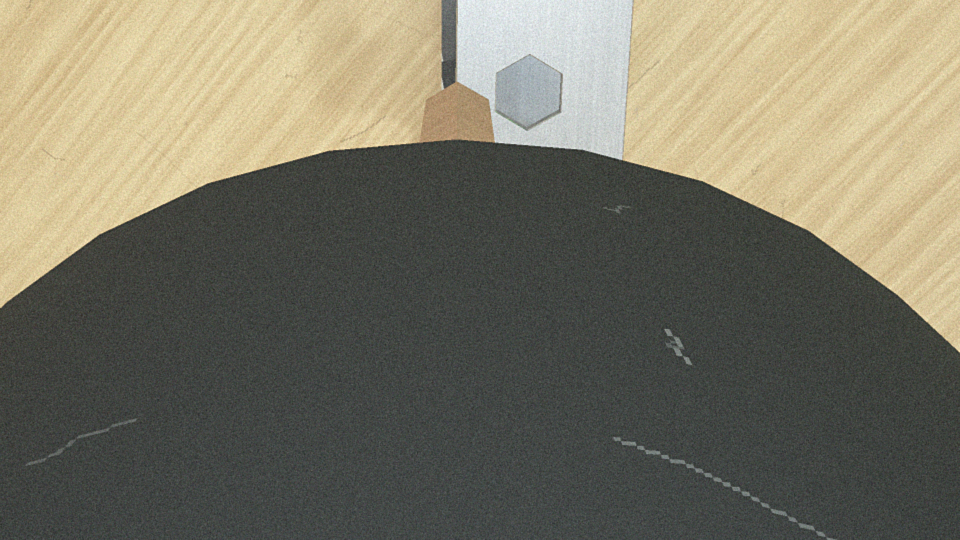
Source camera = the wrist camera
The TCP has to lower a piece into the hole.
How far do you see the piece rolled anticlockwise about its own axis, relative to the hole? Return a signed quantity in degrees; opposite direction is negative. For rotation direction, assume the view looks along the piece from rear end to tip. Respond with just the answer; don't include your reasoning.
1

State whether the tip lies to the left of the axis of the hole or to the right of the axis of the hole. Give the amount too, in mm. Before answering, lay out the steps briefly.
Tip at [457, 117], hole at [528, 93]
Gap along the axis ≈ 28.4 mm
Pushed straight in, it lands at [457, 93]
Its miss has a component of 71.0 px to the left
Scale that way ≈ 4.0 px/mm
Offset = 71.0 / 4.0 = 17.8 mm
Final answer: left, 17.8 mm
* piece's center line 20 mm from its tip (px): [457, 138]
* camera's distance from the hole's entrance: 26.0 cm
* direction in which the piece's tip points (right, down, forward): [-0.02, -0.35, 0.94]
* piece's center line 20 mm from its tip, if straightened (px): [457, 138]
